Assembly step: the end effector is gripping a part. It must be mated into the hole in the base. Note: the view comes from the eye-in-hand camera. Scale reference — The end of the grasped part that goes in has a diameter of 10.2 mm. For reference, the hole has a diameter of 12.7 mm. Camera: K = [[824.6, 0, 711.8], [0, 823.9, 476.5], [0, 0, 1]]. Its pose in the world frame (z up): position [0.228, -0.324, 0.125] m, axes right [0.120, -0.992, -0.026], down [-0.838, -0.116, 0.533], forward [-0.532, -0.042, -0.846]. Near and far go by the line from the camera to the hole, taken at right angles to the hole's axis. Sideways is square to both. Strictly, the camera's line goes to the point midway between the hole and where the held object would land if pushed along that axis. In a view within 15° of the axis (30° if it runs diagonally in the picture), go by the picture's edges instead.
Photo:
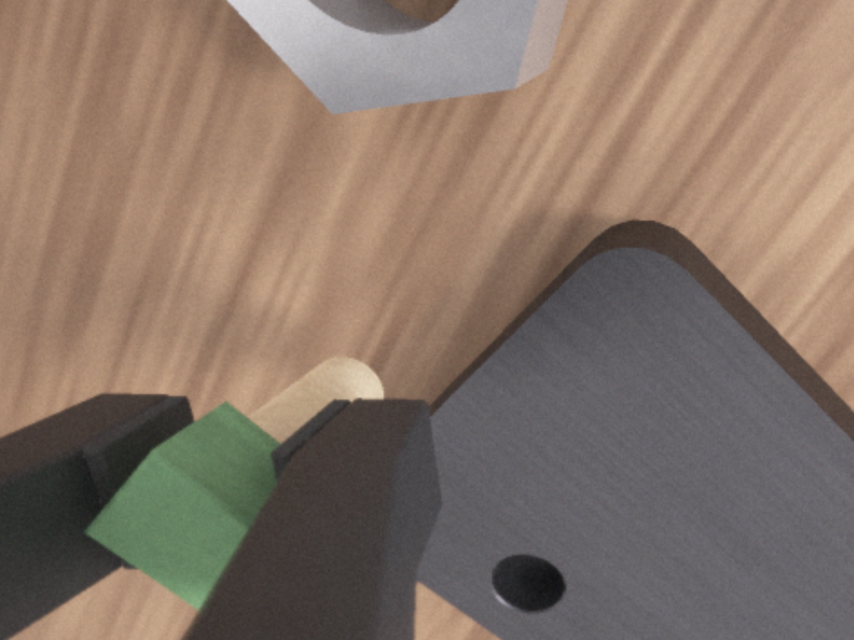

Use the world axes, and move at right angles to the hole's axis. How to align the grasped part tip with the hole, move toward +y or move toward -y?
-y

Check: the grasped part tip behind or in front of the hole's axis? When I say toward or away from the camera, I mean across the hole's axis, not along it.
In front

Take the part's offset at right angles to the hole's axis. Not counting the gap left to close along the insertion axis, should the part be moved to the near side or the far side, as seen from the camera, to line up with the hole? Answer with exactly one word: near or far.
far

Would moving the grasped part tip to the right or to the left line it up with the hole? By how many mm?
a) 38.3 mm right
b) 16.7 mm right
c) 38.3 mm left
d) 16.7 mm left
a

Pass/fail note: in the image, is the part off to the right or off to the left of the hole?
Off to the left

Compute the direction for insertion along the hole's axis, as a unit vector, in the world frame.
[0.00, 0.00, -1.00]

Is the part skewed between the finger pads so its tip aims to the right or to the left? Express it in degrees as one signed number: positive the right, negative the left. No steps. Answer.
0

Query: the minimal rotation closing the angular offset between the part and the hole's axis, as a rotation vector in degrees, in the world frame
[0, -6, 0]

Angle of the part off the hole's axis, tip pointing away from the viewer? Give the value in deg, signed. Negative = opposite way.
+5

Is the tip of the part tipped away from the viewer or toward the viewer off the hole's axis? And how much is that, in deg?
Away, 5°
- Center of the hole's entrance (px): [527, 584]
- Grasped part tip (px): [348, 390]
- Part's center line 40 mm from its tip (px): [188, 526]
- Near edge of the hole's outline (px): [543, 560]
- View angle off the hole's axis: 42°
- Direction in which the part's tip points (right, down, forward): [0.01, -0.44, 0.90]
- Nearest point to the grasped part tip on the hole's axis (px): [523, 599]
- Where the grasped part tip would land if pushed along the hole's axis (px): [358, 379]
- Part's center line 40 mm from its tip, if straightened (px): [195, 560]
